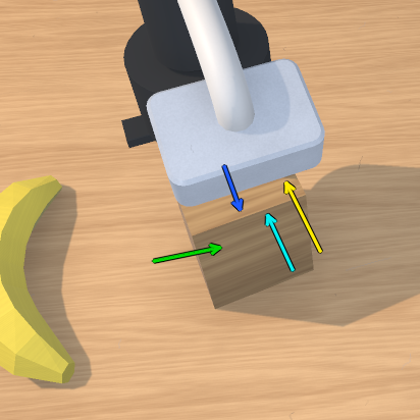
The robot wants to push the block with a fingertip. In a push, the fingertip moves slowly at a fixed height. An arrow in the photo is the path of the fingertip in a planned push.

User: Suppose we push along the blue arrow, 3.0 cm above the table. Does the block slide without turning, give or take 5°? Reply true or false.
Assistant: true

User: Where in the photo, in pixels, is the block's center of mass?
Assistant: (242, 218)

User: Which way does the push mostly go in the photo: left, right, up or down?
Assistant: down

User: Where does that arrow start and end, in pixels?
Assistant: From (224, 166) to (239, 209)
